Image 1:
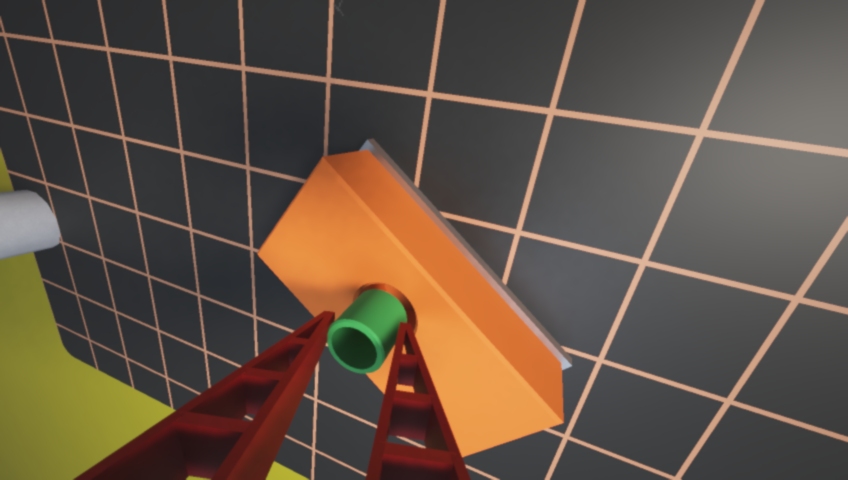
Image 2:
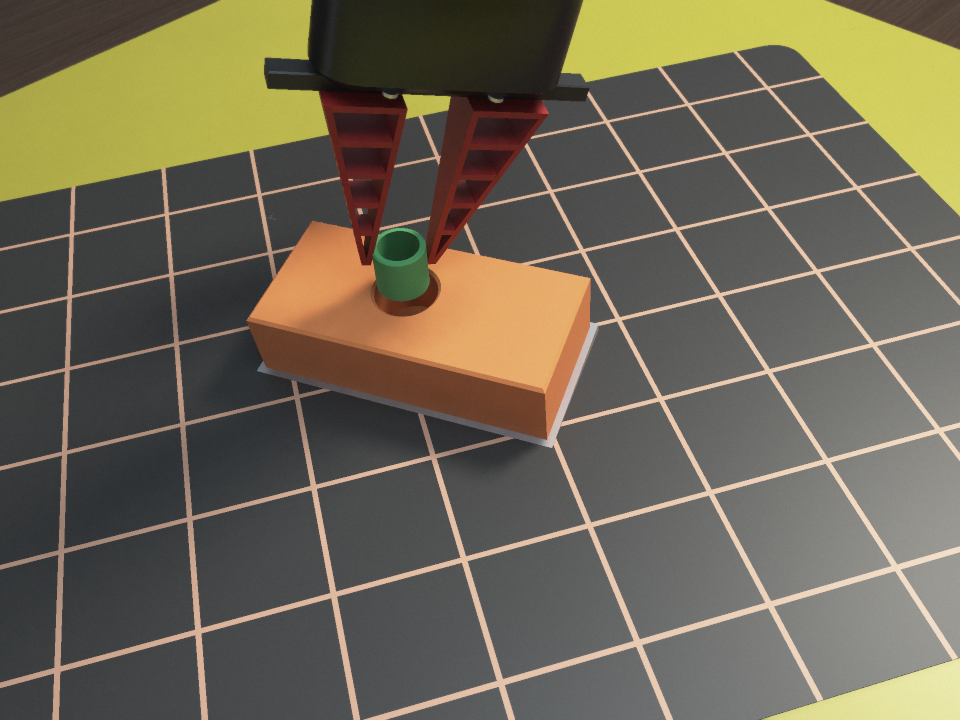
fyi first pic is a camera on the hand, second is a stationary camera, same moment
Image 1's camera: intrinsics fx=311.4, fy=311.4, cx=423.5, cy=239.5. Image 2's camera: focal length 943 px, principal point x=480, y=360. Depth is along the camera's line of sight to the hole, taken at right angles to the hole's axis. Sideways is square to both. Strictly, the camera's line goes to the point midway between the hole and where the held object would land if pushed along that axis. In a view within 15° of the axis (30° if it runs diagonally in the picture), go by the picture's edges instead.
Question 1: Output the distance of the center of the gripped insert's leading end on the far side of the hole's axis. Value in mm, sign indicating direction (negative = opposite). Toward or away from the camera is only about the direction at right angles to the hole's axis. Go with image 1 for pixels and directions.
-1.8
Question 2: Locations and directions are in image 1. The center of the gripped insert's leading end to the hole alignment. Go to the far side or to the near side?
Far side
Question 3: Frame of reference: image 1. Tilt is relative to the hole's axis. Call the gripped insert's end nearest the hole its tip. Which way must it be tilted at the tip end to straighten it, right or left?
right
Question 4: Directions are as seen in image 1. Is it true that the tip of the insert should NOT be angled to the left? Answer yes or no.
yes
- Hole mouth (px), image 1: x=383, y=315
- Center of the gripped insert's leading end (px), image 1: x=380, y=313
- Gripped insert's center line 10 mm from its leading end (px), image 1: x=367, y=330
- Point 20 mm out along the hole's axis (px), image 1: x=353, y=350
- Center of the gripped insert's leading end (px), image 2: x=403, y=281
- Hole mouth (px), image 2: x=405, y=289
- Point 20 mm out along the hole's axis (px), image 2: x=397, y=252
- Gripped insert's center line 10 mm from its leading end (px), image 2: x=400, y=263
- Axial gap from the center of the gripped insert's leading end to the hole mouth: 2.4 mm
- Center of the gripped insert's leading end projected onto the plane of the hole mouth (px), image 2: x=404, y=286
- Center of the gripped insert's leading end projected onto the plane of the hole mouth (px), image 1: x=383, y=310
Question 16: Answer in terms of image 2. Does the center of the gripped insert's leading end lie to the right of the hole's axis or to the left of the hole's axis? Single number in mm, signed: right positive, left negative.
-0.3
